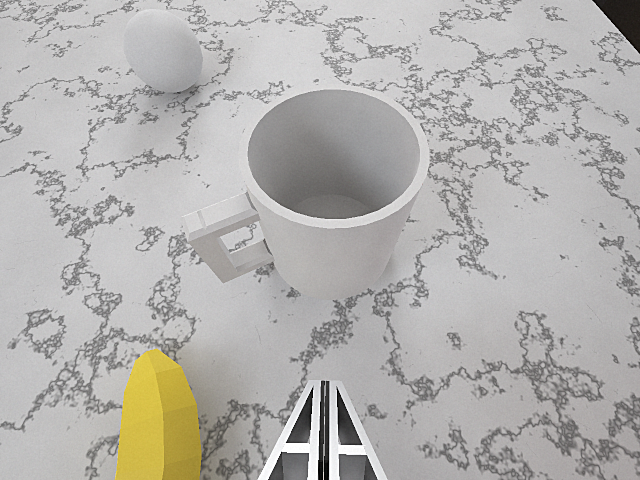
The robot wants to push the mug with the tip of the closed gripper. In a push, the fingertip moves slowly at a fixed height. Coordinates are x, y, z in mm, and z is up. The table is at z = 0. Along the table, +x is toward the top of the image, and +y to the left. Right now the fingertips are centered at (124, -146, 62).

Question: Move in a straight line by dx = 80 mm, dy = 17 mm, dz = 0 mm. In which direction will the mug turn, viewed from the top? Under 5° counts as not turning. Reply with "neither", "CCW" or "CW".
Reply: CW

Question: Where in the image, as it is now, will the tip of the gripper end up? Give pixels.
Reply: (282, 188)

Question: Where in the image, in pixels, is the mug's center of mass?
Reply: (320, 216)

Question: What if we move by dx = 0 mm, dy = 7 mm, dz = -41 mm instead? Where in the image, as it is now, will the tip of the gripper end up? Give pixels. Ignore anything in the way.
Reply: (309, 401)

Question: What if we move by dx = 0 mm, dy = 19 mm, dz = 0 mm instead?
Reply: (261, 400)
